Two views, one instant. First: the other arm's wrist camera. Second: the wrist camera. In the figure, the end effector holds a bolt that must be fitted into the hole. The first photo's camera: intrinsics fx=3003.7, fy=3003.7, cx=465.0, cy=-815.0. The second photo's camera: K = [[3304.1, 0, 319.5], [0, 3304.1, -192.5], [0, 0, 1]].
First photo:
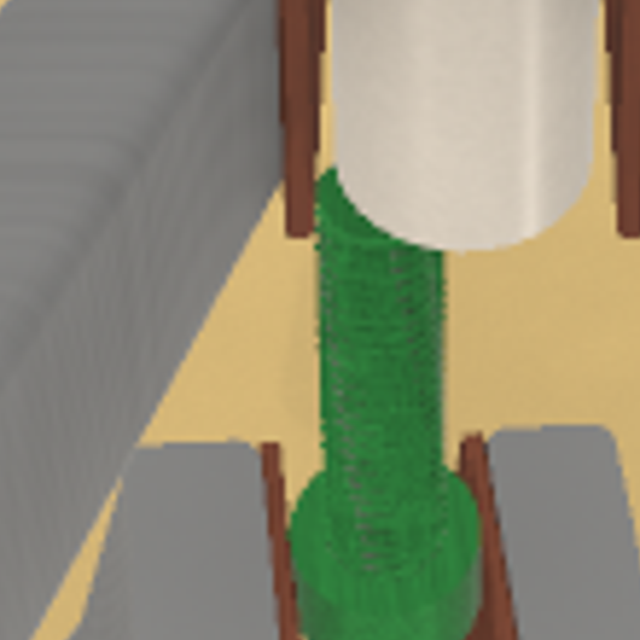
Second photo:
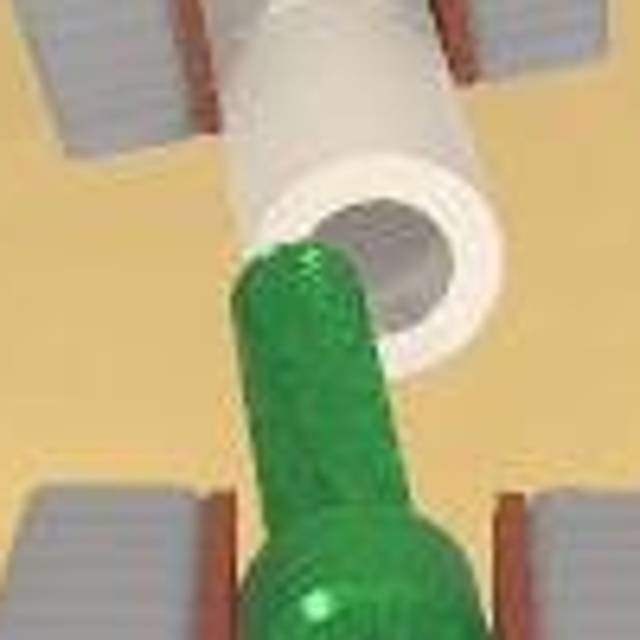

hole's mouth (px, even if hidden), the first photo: x=463, y=148
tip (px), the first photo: x=380, y=192
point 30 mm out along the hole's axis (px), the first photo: x=461, y=483
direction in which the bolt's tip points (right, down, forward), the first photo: [0.00, -0.87, -0.49]
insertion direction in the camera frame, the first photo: [0.00, -0.87, -0.49]
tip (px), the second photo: x=296, y=296
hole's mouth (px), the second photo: x=375, y=269
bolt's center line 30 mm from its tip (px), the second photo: x=354, y=600
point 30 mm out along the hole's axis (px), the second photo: x=446, y=562
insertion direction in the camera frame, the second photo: [-0.10, -0.37, 0.92]
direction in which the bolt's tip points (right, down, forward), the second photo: [-0.10, -0.37, 0.92]
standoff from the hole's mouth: 2.8 mm
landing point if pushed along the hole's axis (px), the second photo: x=291, y=273
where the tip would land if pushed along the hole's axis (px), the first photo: x=379, y=158

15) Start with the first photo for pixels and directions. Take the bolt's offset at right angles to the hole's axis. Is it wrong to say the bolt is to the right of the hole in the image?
Yes

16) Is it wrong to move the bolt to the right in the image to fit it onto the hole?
No
